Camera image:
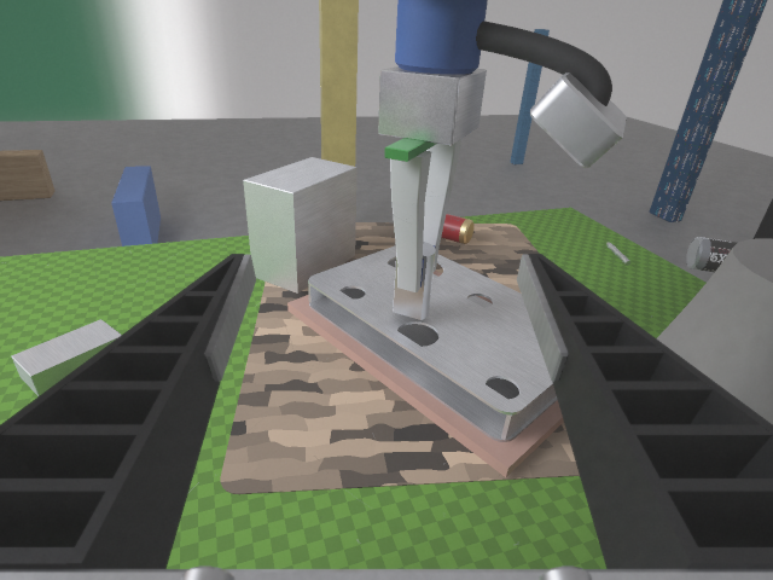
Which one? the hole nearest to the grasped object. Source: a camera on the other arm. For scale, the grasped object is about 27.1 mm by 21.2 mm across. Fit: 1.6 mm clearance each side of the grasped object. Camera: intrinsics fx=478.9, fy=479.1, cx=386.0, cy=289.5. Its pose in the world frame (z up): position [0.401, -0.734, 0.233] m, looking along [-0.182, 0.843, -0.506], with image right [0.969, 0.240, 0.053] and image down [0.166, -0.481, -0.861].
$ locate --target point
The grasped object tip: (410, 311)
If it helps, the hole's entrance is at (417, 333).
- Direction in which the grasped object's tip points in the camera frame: [-0.05, 0.86, 0.51]
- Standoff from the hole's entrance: 5.6 mm
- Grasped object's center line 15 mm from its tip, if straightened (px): (412, 293)
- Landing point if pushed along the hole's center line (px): (410, 317)
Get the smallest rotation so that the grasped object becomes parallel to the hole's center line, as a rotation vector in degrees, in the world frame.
[0, 0, 0]
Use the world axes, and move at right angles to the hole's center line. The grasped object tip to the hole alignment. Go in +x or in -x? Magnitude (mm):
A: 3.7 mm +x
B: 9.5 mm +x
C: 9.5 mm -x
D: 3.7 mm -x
B
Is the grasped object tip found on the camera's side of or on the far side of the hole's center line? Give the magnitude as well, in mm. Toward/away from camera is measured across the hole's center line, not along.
Far side, 20.1 mm
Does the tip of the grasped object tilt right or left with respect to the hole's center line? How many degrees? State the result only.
Right, 0.3°
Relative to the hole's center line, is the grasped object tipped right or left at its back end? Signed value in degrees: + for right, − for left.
-0.3
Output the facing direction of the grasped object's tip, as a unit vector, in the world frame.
[0.00, 0.01, -1.00]
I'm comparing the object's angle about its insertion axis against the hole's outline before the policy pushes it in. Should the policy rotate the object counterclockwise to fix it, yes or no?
No.
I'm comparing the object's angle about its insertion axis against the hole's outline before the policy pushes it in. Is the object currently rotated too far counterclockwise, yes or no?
Yes.
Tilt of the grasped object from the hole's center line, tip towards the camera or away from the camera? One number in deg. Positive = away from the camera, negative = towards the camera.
0.3
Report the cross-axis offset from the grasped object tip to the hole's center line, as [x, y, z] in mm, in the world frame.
[9.5, -19.0, 0.0]
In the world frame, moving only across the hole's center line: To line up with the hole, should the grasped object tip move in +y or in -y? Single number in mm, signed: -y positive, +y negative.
19.0
